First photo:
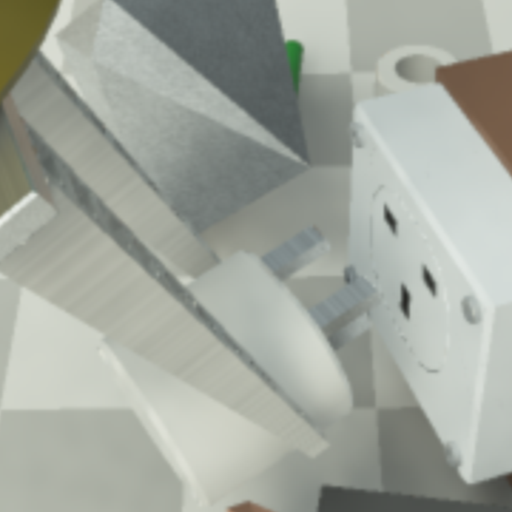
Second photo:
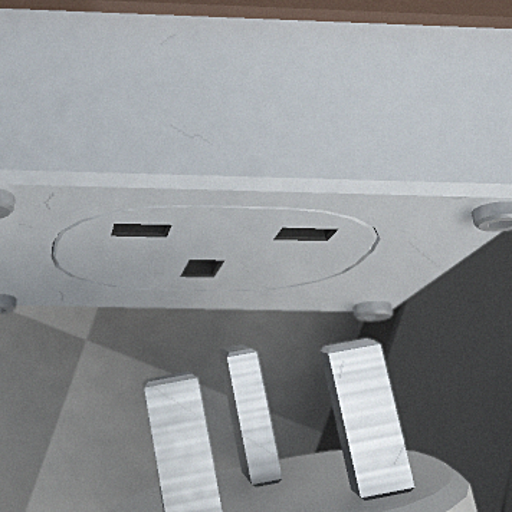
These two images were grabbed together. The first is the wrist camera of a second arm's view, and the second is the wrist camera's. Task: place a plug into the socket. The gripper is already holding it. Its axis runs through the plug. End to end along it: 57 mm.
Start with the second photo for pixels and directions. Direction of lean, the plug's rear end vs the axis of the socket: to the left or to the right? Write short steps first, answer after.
Tip at (245, 352)
10 mm back along its center line: (262, 436)
If it were straight, that would be at (252, 438)
The difference has a component of 10.4 px to the right
At about 8.12 px/mm, that's 10.4 / 8.12 = 1.3 mm
Its rear end leans asin(1.3 / 10) = 7° that way, so its tip points to the left
Answer: Right

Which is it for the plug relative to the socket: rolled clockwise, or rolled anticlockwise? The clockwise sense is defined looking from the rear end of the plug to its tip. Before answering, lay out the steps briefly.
Across its tip, its midline runs from (137, 372) to (351, 333)
Matched to the socket, that would run from (138, 373) to (348, 332)
So it's rolled about 5° anticlockwise
Answer: Anticlockwise

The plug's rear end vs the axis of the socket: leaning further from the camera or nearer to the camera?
Further

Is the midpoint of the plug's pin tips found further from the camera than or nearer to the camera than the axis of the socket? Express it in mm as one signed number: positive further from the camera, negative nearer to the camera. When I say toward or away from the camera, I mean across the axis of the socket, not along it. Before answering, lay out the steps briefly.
The second photo: tip at (245, 352), socket at (210, 253)
The first photo: tip at (357, 289), socket at (407, 279)
Let g be the gap along the axis, d the offset away from the second photo's camera, and s the offset to the right in the second photo
s ≈ 3.7 mm
In the second photo it looks 12.5 mm out along the axis: 0.96 g + 0.28 d = 12.5
In the first photo it looks -0.7 mm across the axis (down is positive): 0.82 d + 0.58 s = -0.7
Solving: g = 14.0 mm, d = -3.5 mm
Answer: -3.5

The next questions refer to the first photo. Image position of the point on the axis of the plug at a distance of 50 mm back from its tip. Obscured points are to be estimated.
(174, 408)

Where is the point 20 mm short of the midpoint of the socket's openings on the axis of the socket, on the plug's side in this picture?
(328, 299)

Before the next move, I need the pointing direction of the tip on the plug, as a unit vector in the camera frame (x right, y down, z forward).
[0.83, -0.53, 0.19]

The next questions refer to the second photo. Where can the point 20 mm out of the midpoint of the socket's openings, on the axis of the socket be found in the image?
(220, 407)

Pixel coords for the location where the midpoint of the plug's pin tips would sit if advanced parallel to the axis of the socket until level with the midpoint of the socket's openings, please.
(236, 245)

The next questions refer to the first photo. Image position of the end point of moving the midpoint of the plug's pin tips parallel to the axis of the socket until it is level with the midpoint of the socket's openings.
(413, 274)
